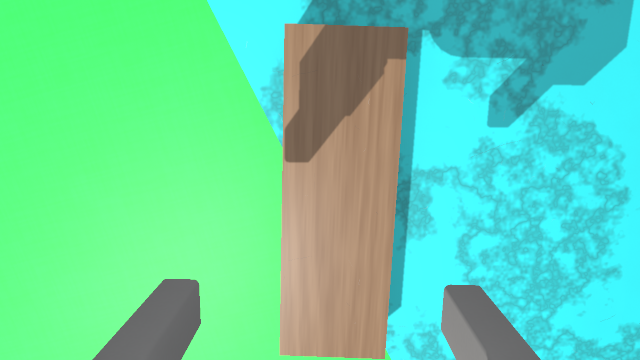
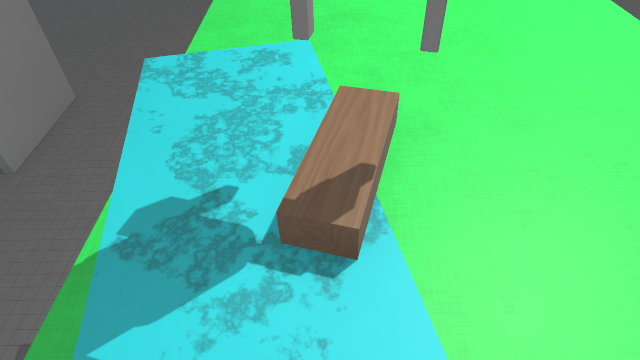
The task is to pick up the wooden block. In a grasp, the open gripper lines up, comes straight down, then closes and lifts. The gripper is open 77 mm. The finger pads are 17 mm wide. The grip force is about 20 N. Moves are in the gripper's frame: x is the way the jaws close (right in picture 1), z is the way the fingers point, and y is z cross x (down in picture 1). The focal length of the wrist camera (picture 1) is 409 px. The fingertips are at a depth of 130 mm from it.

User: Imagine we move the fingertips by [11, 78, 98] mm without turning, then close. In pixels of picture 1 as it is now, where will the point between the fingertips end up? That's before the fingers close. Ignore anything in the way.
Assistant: [338, 345]

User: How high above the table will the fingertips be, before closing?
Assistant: 18 mm

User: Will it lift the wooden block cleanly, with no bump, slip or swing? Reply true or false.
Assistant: true

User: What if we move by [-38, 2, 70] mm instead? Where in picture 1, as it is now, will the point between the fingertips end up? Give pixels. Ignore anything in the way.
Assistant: [244, 237]

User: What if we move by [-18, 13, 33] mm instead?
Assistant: [275, 294]

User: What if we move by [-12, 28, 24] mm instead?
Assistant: [289, 341]

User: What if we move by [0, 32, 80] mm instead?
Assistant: [321, 287]
